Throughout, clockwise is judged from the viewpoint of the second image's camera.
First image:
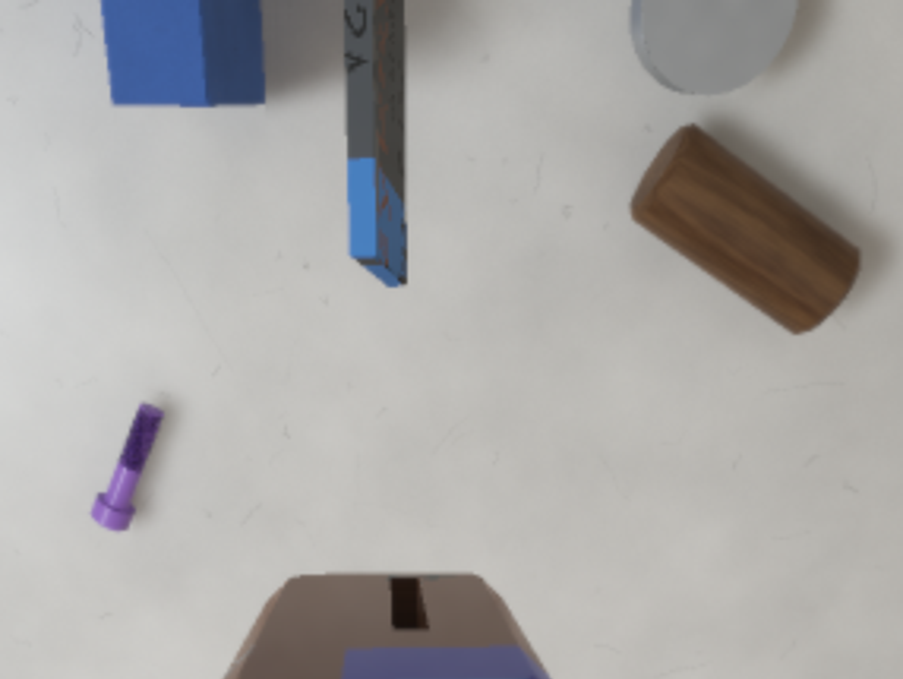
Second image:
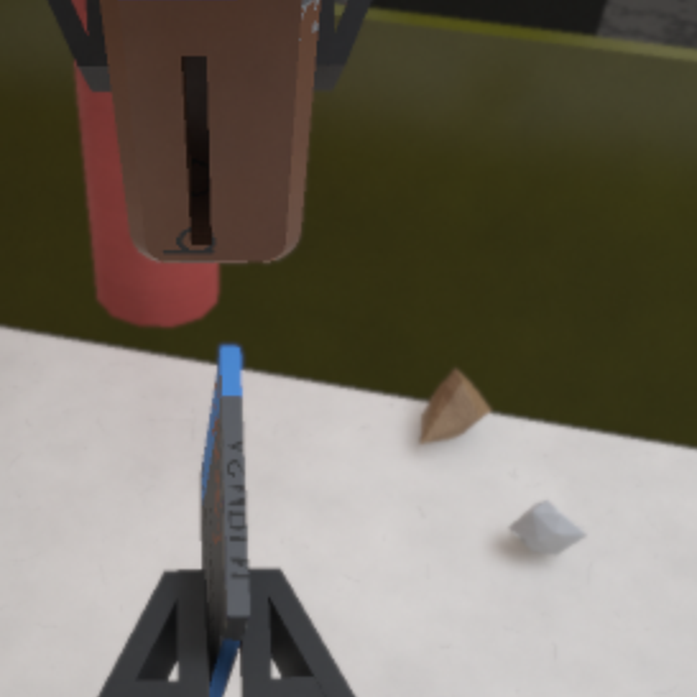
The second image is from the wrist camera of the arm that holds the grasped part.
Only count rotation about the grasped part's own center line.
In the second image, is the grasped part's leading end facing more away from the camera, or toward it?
away
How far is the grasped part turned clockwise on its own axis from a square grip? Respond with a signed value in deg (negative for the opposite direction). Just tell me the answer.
7
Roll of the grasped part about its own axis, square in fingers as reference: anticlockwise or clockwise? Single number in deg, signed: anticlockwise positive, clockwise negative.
-7
